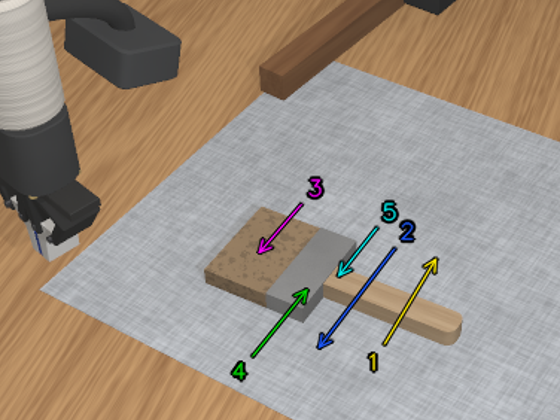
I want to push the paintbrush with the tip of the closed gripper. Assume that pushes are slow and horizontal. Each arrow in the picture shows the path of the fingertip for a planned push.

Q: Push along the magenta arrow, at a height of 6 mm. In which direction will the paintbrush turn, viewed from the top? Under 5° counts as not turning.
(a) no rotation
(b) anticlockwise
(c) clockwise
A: b
